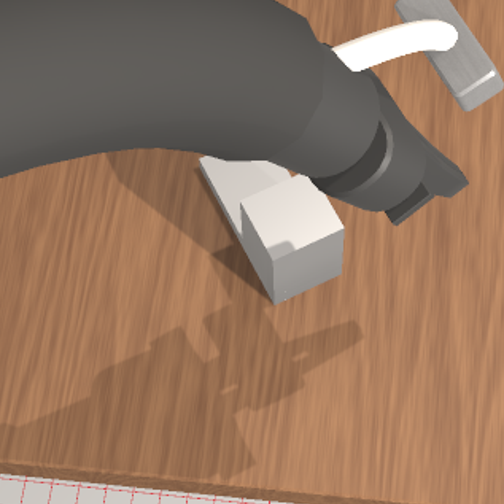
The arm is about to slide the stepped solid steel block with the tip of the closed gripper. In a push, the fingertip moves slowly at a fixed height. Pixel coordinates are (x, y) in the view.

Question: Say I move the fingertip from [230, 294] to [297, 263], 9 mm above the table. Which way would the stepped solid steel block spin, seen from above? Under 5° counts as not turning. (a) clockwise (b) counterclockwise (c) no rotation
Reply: b
